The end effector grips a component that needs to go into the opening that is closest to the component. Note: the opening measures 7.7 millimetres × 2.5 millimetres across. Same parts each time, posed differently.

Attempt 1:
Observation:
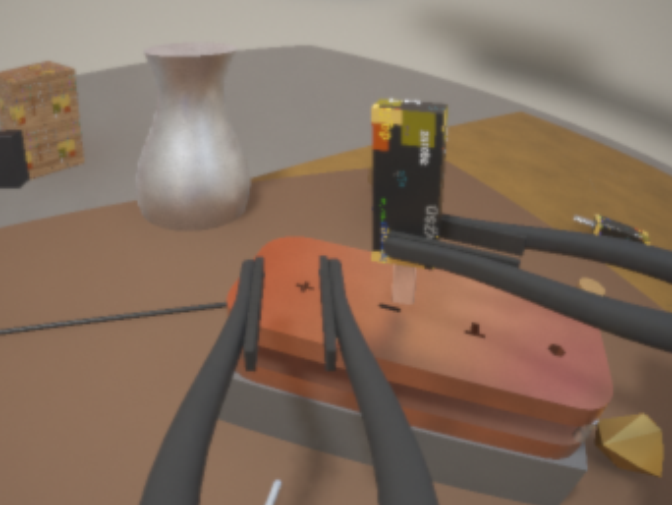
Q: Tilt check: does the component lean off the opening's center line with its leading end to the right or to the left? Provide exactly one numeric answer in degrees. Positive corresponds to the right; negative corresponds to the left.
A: 8

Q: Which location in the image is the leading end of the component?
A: [402, 301]

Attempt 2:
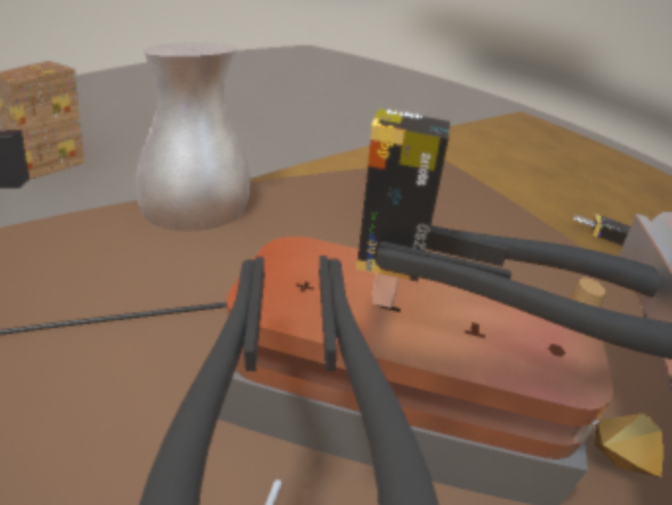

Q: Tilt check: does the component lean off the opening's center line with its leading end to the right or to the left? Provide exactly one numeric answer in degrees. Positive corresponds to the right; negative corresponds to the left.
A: 1

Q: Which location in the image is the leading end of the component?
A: [382, 303]
